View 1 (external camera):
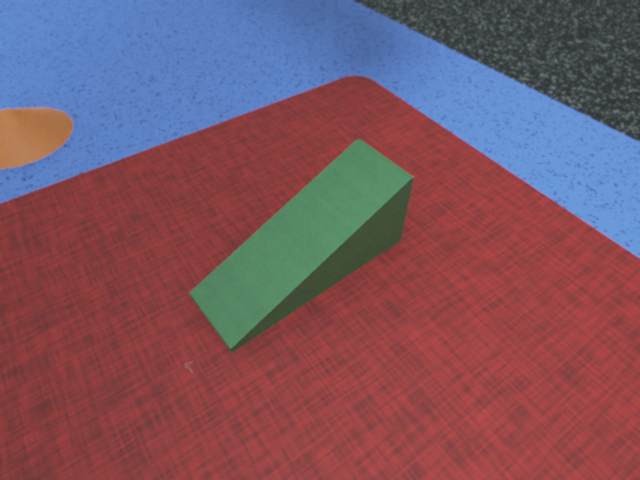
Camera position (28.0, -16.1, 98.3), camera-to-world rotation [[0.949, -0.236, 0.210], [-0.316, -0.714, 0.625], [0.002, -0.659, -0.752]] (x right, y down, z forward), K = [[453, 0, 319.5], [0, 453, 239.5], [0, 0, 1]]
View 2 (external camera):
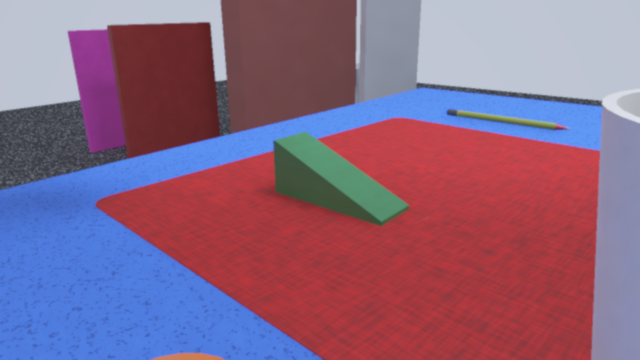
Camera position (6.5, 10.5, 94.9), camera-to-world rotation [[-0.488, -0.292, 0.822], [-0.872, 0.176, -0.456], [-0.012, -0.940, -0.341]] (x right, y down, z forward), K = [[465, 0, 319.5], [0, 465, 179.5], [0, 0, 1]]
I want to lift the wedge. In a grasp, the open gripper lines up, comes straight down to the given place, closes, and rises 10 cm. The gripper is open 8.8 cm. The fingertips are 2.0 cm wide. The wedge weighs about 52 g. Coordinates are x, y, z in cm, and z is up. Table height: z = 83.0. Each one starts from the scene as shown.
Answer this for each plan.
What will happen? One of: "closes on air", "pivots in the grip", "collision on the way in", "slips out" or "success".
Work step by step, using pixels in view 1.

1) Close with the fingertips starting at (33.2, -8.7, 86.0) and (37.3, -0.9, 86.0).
Open fingertips: (397, 288) and (407, 132)
Their height above the table: 3.0 cm
Way in: clear.
The fingers overlap it by 0.7 cm from their tips.
They meet a corner or a slope.
That's too steep for friction to hold.
Answer: slips out

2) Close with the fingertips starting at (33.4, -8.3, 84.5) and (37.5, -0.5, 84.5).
Open fingertips: (390, 301) and (402, 152)
Their height above the table: 1.5 cm
Way in: clear.
The fingers overlap it by 2.2 cm from their tips.
They meet a corner or a slope.
That's too steep for friction to hold.
Answer: slips out

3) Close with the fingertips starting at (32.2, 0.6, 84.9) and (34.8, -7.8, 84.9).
Open fingertips: (291, 154) and (421, 276)
Their height above the table: 1.9 cm
Way in: clear.
The fingers overlap it by 1.7 cm from their tips.
Width at the pads: 3.2 cm
Once gripped, the pads press on it head-on.
Weight: about 52 g
Center of mass: (324, 233), 1.4 cm horizontally from the middle of where it's gripped
The pads can hold that.
Answer: success

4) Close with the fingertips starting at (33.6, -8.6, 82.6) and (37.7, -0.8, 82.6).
Open fingertips: (393, 333) and (403, 184)
Their height above the table: -0.4 cm
Way in: a finger hits the table at (419, 333).
Answer: collision on the way in

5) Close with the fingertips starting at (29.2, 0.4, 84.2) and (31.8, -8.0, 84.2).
Open fingertips: (232, 182) and (348, 313)
Their height above the table: 1.2 cm
Way in: clear.
The fingers overlap it by 1.2 cm from their tips.
Width at the pads: 3.2 cm
Once gripped, the pads press on it head-on.
Weight: about 52 g
Center of mass: (324, 233), 1.5 cm horizontally from the middle of where it's gripped
The pads can hold that.
Answer: success
